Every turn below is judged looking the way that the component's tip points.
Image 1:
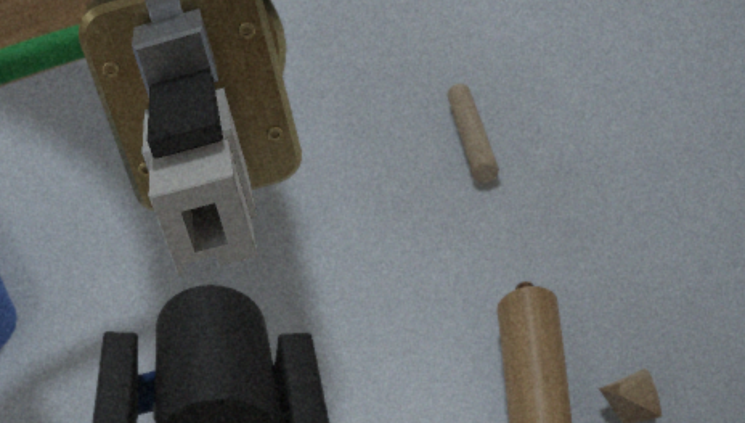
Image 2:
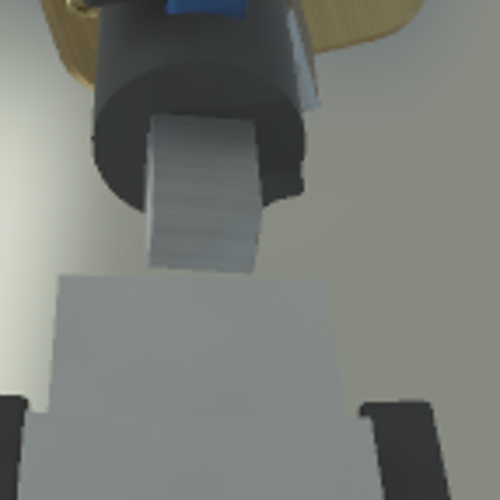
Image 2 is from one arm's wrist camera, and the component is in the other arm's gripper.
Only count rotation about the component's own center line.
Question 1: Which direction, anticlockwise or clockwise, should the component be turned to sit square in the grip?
clockwise
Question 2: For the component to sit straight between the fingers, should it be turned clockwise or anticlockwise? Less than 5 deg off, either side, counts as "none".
clockwise
